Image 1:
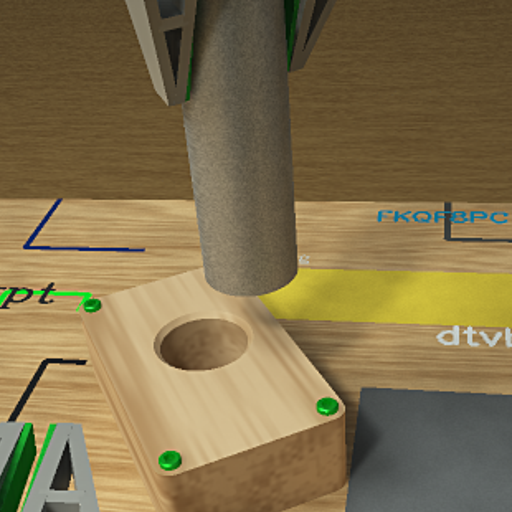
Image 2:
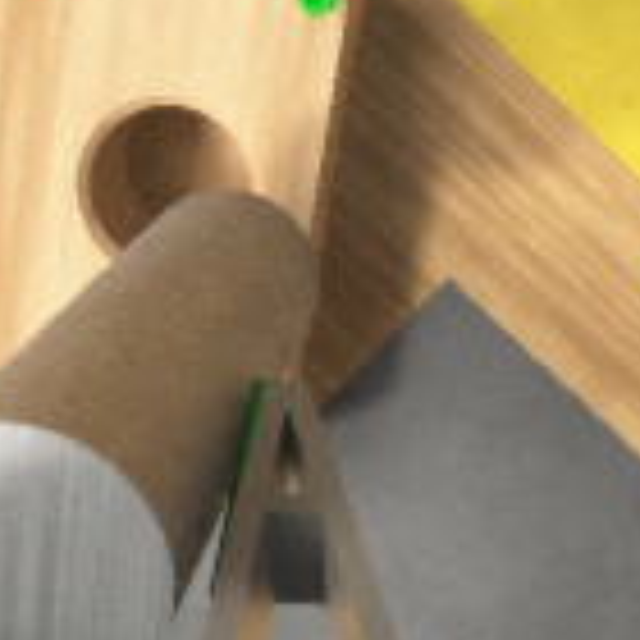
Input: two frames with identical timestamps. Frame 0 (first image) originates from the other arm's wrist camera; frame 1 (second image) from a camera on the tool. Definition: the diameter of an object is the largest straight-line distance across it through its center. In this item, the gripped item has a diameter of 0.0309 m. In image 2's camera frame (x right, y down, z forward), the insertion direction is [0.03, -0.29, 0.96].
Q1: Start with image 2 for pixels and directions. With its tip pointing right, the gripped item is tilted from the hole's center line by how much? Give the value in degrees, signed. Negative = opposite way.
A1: 0

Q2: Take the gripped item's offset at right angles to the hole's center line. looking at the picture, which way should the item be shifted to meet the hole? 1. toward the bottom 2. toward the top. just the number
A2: 2

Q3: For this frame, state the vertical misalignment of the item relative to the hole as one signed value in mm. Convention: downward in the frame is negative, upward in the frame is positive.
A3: -10 mm

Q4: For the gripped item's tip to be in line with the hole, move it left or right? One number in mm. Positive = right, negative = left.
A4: -16

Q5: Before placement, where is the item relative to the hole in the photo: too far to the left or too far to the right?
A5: It's too far to the right.
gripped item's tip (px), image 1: [251, 270]
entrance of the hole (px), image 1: [203, 339]
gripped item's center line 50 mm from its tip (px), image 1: [237, 123]
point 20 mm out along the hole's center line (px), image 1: [196, 291]
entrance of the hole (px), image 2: [166, 189]
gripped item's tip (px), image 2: [228, 279]
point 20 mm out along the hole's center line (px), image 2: [140, 212]
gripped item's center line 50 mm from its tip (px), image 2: [159, 374]
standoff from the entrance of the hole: 26 mm
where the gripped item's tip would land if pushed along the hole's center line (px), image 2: [254, 242]
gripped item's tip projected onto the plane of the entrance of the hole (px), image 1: [257, 335]

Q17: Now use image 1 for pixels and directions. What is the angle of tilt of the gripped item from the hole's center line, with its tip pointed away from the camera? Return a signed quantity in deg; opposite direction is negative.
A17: 0

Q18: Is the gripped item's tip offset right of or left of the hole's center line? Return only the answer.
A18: right

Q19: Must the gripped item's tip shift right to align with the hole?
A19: no
